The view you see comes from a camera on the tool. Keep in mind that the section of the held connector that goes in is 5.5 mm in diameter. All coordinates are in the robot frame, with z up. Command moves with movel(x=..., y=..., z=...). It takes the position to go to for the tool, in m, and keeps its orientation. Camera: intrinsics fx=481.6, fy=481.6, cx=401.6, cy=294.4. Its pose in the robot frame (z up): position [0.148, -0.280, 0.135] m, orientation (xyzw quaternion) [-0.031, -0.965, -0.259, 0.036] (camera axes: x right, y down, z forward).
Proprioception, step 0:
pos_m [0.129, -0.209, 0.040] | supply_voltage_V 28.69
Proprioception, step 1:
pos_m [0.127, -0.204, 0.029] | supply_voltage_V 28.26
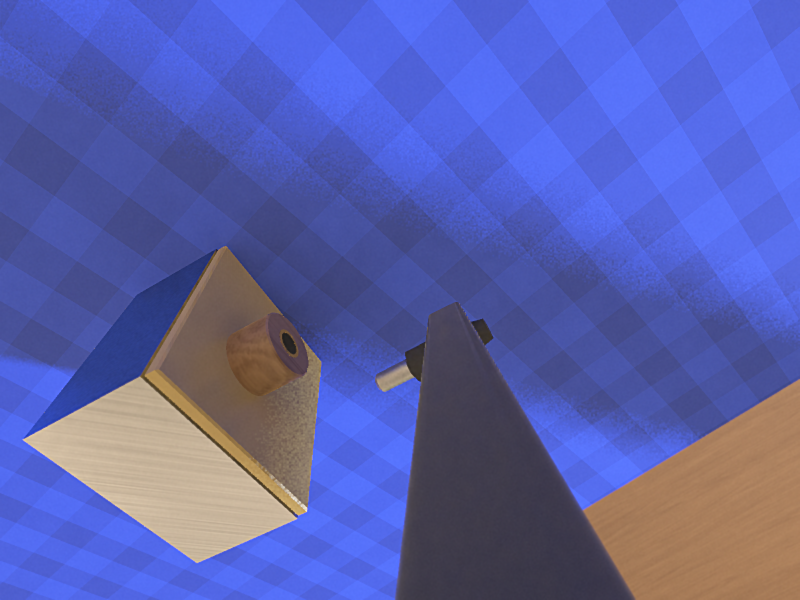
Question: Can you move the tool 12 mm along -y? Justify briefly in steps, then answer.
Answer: Now at [0.127, -0.204, 0.029]
Move by [0.000, -0.012, 0.000]
x: 0.127 + 0.000 = 0.127
y: -0.204 - 0.012 = -0.216
z: 0.029 + 0.000 = 0.029
=> movel(x=0.127, y=-0.216, z=0.029)

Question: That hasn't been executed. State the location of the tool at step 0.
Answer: [0.129, -0.209, 0.040]

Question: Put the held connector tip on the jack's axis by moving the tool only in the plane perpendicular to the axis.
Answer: movel(x=0.138, y=-0.226, z=0.031)
